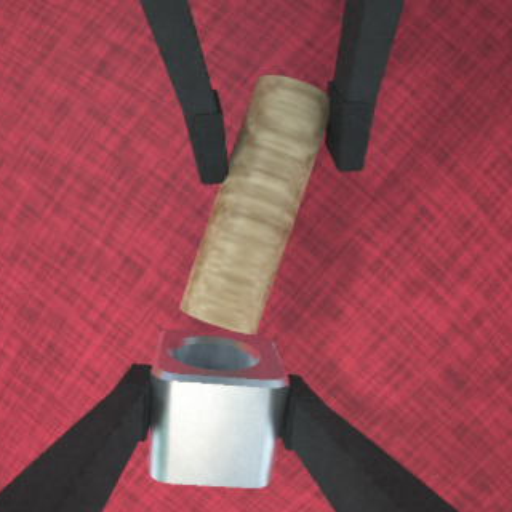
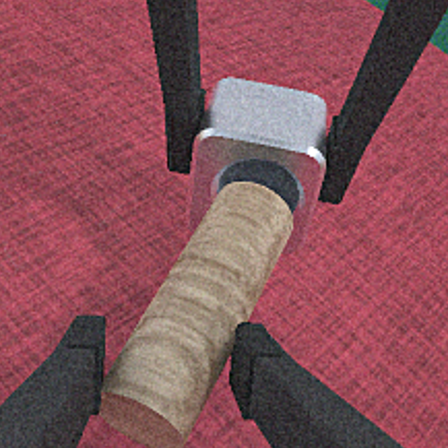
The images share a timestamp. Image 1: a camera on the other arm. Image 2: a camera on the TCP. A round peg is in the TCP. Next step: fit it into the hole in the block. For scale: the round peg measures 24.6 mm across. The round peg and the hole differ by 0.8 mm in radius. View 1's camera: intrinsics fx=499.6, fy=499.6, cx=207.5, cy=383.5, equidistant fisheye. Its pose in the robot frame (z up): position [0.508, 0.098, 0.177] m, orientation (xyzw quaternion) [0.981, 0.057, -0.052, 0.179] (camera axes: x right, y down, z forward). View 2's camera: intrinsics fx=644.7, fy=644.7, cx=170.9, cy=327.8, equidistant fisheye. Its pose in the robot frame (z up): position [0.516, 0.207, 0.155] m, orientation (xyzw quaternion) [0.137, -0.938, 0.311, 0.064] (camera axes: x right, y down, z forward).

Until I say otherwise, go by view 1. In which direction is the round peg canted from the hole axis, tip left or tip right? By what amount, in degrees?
13° left
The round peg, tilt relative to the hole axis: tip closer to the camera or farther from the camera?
closer
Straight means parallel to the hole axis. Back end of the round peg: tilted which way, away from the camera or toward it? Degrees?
Away from the camera, 9°
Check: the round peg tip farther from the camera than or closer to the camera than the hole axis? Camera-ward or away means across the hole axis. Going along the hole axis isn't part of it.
closer
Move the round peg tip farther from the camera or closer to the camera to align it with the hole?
farther
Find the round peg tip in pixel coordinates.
(217, 320)
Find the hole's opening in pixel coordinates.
(214, 351)
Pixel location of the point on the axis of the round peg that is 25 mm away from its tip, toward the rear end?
(243, 242)
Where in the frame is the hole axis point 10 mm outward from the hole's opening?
(217, 321)
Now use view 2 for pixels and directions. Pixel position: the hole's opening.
(257, 197)
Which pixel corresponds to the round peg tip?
(254, 213)
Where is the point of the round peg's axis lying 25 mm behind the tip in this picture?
(221, 272)
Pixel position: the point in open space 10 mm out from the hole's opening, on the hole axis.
(253, 216)
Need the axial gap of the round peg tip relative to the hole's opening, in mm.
11.2
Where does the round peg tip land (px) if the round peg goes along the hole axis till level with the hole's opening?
(258, 191)
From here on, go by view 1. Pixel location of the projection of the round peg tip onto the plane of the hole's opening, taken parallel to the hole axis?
(214, 354)
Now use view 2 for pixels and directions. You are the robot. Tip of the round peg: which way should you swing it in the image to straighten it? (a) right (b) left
b
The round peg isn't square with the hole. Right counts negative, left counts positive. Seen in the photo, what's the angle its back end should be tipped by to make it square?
-14°
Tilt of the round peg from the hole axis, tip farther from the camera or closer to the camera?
closer
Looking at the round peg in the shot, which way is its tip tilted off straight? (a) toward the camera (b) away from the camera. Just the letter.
a
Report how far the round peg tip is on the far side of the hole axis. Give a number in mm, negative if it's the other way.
-2.1
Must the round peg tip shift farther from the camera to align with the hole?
yes
